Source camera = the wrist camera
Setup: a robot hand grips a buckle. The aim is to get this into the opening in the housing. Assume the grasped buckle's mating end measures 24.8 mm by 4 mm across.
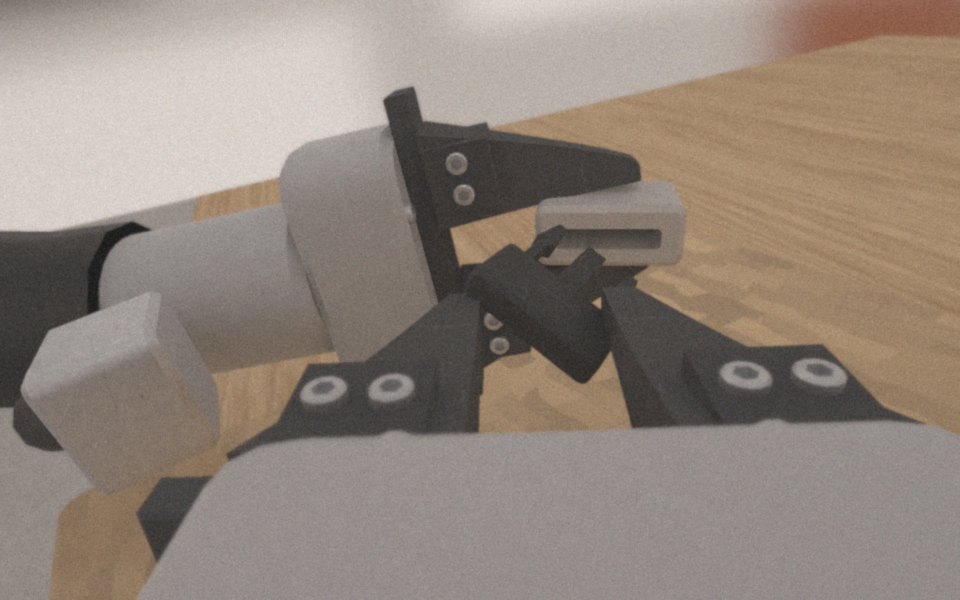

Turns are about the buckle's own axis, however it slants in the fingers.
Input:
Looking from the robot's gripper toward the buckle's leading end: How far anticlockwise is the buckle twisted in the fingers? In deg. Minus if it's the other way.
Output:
-32.4
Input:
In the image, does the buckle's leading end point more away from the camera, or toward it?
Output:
away
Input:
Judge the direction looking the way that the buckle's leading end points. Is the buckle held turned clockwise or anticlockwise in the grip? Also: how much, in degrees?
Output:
32.4° clockwise
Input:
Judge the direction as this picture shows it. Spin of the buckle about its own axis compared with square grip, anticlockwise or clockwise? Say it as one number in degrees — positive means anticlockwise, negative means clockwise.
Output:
-32.4
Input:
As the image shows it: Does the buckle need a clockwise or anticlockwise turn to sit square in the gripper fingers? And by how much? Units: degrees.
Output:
32.4° anticlockwise
